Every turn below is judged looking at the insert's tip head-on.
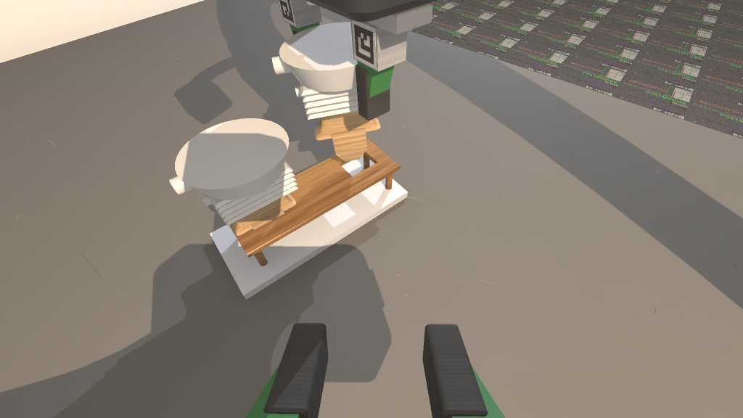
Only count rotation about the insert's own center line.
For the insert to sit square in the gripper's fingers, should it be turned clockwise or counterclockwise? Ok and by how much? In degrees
clockwise, 27°
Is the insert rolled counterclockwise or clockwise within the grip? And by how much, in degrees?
counterclockwise, 27°
